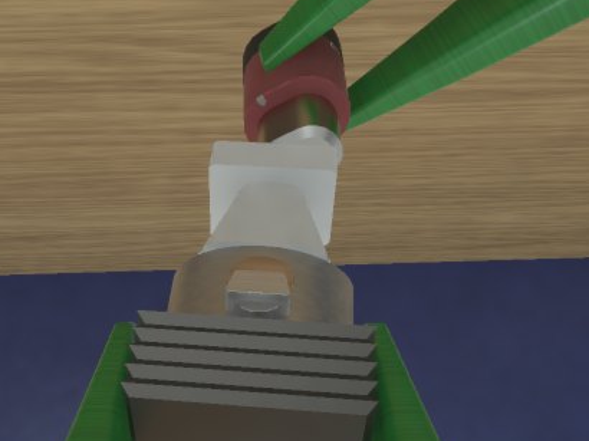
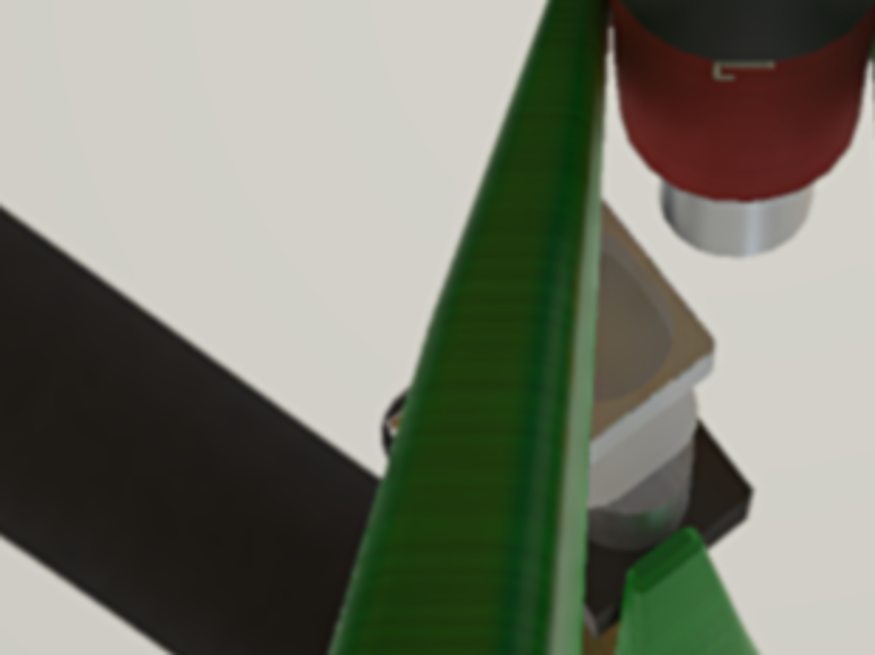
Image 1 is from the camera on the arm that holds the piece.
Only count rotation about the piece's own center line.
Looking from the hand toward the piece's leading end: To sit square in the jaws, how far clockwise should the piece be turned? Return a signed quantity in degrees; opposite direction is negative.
0.1
